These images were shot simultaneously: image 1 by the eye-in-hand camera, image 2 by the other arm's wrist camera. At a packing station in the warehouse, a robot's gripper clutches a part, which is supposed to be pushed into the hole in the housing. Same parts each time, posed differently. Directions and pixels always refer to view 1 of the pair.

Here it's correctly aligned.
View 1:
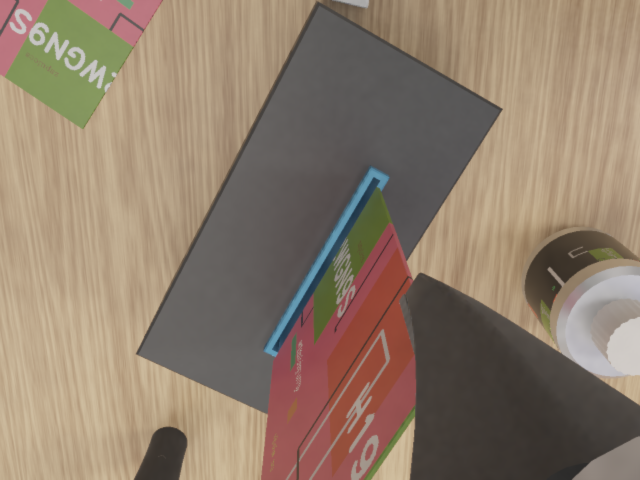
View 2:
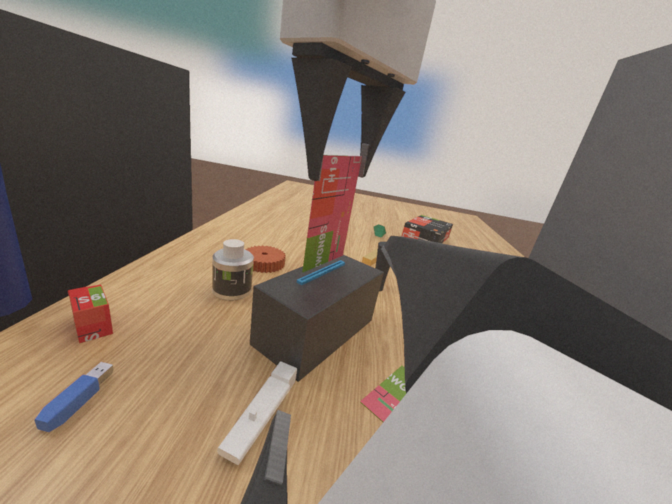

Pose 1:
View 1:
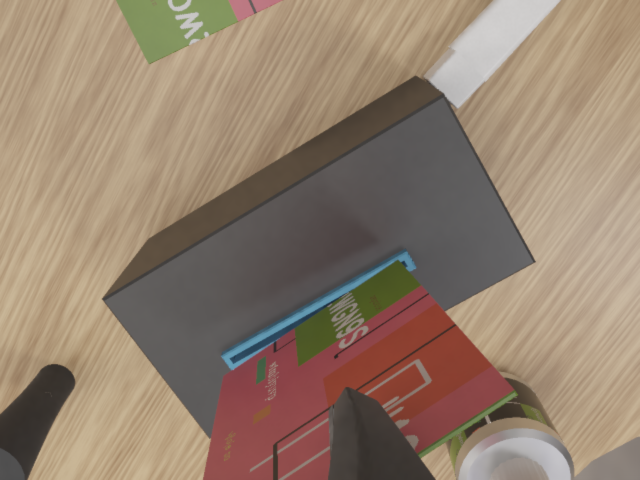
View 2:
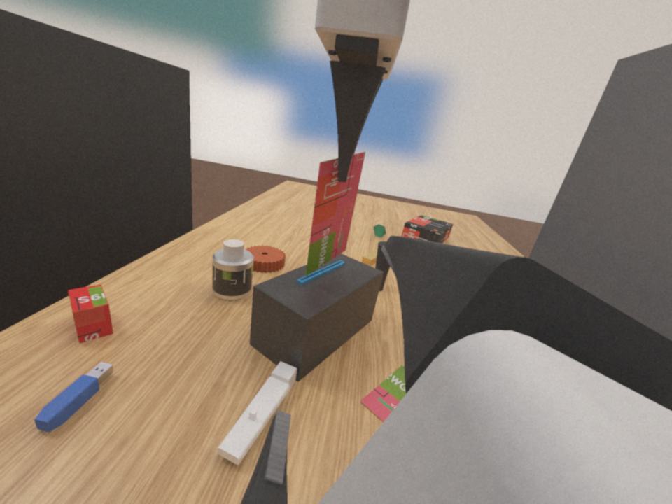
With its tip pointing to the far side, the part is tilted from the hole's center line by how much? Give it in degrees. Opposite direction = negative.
8

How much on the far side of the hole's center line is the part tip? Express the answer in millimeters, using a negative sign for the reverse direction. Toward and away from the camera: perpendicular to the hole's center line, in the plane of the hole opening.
-2.2

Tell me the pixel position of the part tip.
(311, 319)

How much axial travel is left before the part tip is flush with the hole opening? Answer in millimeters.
8.4 mm

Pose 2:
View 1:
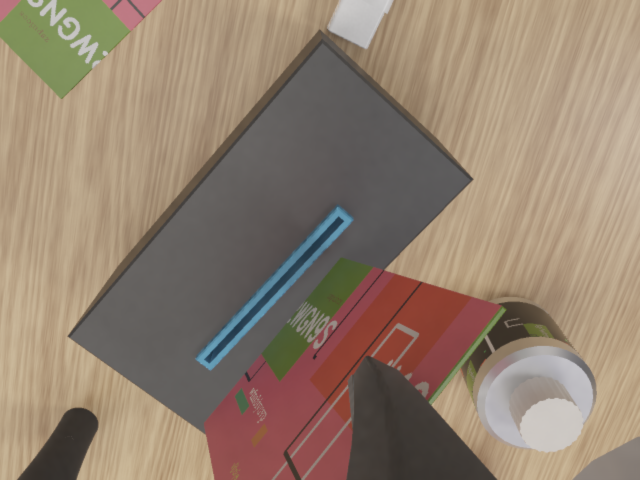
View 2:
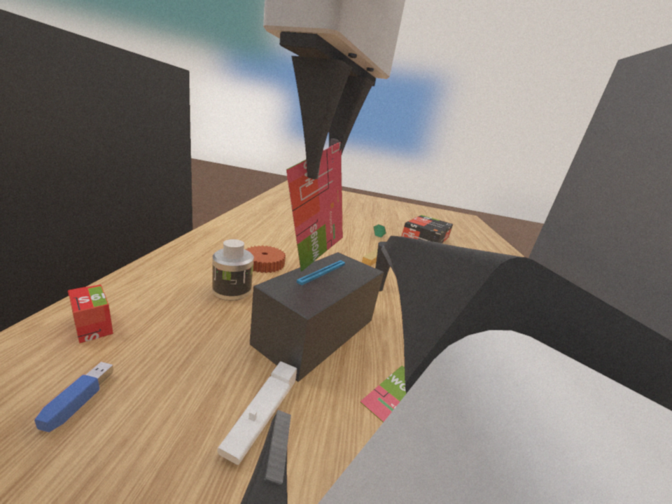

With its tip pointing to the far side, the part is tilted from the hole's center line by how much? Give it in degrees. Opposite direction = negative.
18

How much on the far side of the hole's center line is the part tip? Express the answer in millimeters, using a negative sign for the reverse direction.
7.8

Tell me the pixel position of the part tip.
(274, 339)

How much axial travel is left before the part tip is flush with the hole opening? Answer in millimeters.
11.2 mm

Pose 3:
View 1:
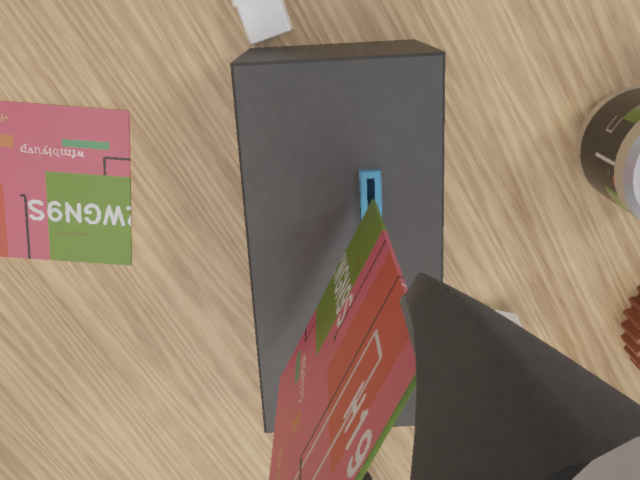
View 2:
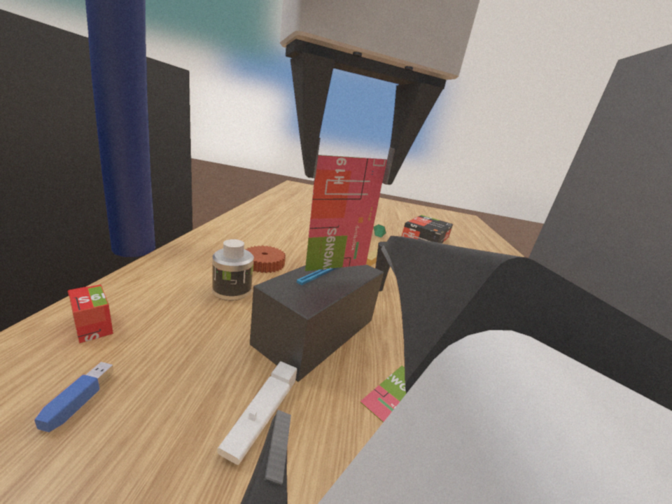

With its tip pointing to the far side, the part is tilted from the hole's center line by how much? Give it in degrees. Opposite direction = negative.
3

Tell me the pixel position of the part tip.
(325, 292)

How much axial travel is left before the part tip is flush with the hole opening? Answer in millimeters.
7.6 mm
